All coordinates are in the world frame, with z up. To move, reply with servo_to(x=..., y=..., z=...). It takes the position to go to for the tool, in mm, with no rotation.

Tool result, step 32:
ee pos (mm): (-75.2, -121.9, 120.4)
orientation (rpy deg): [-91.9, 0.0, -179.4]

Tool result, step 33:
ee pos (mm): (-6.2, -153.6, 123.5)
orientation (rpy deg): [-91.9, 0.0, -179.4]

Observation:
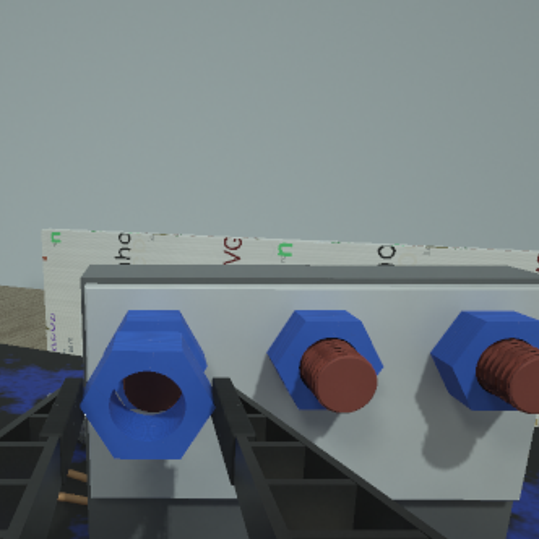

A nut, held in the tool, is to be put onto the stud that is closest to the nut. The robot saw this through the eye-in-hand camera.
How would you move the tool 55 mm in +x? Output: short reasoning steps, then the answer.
Now at (-6.2, -153.6, 123.5)
Move by (55.0, 0.0, 0.0)
x: -6.2 + 55.0 = 48.8
y: -153.6 + 0.0 = -153.6
z: 123.5 + 0.0 = 123.5
Final answer: servo_to(x=48.8, y=-153.6, z=123.5)
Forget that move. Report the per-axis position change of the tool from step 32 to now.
(69.0, -31.7, 3.1)
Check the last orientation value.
[-91.9, 0.0, -179.4]
